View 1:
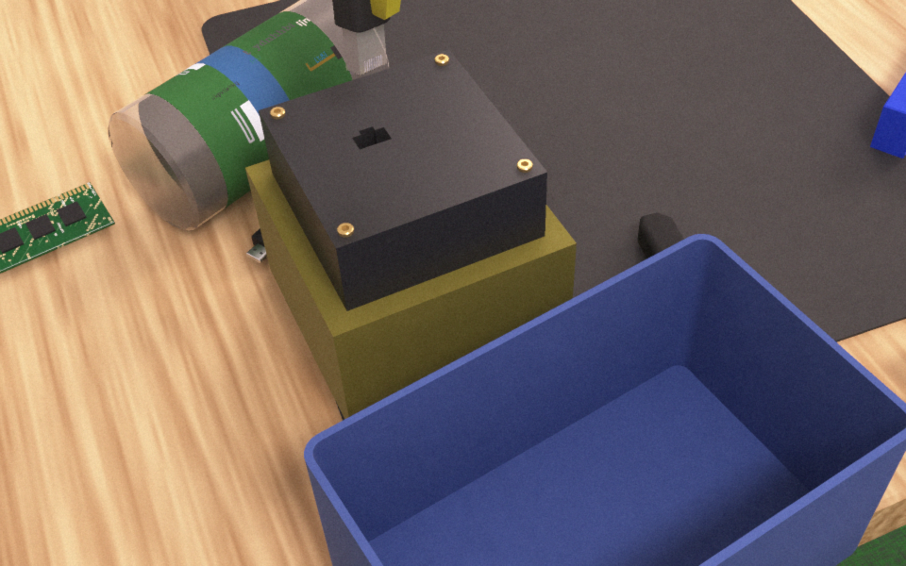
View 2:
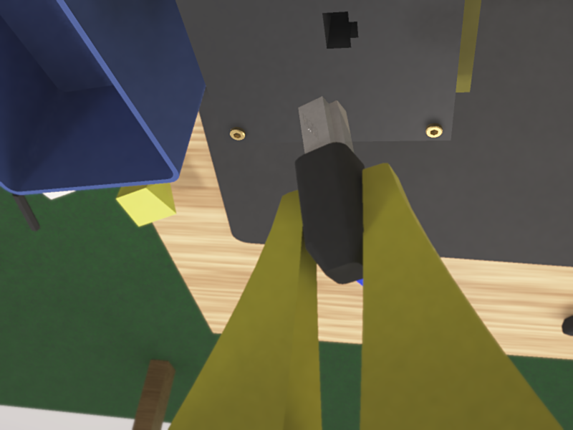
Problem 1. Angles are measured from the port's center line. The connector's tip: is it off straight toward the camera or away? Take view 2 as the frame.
Toward, by 3°.
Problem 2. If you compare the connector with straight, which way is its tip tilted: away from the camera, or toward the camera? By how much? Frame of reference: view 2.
Toward the camera, 3 degrees
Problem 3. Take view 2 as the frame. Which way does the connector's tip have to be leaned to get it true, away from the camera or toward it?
Away
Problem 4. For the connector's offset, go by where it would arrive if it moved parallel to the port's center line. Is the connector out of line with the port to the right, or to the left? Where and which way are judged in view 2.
left
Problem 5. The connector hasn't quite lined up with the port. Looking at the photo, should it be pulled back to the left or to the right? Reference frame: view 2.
It should be pulled back to the right.
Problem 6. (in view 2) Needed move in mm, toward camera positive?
1.0 mm
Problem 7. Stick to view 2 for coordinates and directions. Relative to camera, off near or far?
Far
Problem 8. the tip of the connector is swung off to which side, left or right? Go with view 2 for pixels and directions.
left
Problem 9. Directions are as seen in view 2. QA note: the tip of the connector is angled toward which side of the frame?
Left
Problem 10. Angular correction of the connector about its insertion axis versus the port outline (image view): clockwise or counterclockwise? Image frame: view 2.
clockwise
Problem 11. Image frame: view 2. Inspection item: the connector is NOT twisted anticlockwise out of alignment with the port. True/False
False
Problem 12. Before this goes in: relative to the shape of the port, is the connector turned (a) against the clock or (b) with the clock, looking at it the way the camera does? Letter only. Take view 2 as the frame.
a
